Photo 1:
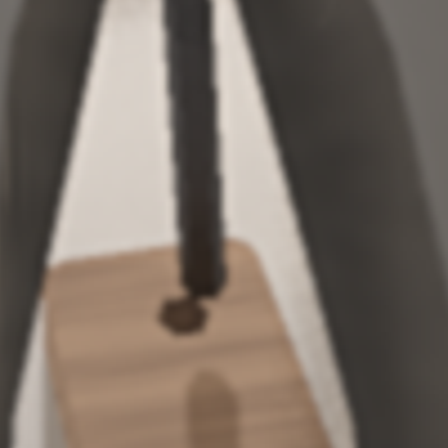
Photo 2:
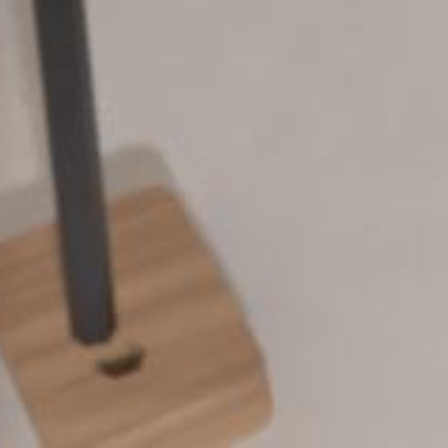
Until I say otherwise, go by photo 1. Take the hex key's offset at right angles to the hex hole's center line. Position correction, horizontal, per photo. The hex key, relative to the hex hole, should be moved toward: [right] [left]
Left

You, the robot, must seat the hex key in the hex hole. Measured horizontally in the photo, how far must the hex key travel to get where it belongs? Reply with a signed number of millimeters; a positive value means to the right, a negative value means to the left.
-1.8 mm

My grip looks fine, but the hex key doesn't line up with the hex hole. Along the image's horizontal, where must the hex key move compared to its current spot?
To the left of it.

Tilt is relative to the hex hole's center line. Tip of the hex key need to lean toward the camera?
Yes

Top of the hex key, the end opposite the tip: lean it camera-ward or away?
Away

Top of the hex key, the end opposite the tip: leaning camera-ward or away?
Camera-ward

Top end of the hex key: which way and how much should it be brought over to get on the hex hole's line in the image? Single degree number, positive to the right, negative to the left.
5°

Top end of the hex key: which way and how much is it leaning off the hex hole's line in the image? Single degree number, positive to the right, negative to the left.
-5°

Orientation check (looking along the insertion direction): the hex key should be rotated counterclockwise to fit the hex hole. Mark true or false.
True

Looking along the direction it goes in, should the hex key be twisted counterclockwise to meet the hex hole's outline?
Yes.
